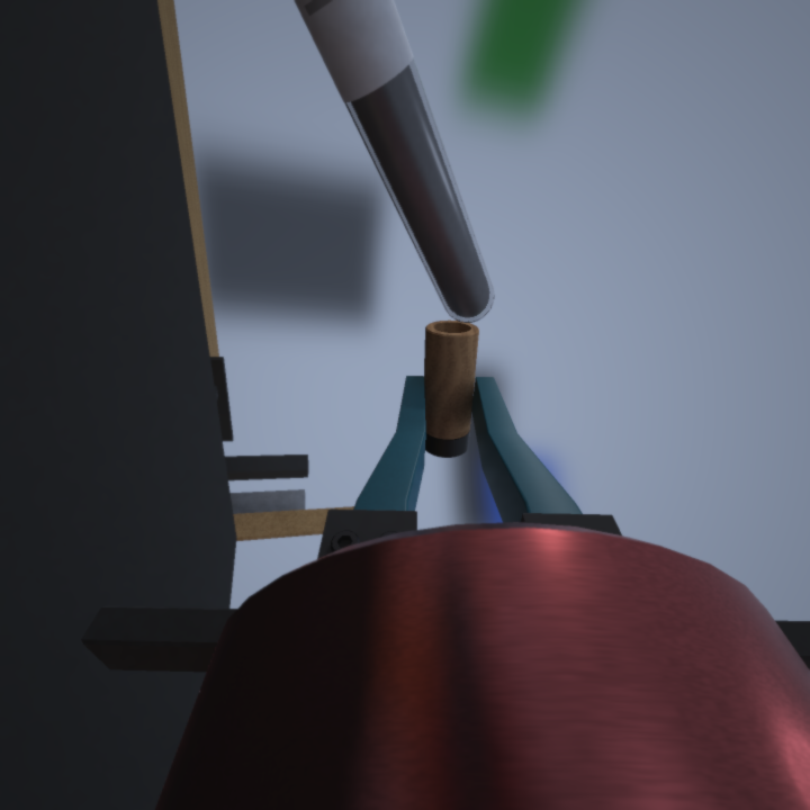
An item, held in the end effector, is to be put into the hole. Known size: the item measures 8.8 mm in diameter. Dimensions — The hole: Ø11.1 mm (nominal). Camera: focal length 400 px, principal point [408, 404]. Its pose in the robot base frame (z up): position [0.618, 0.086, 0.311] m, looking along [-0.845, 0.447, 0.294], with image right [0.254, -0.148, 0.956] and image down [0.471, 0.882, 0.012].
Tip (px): [475, 315]

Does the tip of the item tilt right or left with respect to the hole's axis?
Right

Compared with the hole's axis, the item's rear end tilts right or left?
Left
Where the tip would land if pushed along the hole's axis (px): [468, 394]
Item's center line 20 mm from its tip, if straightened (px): [487, 185]
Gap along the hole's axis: 15.5 mm
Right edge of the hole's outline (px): [471, 328]

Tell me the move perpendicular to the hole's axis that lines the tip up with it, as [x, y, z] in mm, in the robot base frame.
[-42.9, -0.7, 12.4]

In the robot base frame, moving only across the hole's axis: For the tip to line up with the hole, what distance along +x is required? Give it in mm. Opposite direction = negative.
-42.9

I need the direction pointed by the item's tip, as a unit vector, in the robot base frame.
[-0.22, 0.75, 0.62]
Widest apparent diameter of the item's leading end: 23 px
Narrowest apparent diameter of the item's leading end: 14 px

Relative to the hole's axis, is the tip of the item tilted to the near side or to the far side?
Far side
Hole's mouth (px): [452, 327]

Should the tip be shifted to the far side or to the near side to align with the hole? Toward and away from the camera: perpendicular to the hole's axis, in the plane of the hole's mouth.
Far side

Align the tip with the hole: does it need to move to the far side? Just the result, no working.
Yes
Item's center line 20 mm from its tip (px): [432, 212]
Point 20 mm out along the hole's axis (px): [456, 255]
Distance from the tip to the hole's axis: 44.7 mm
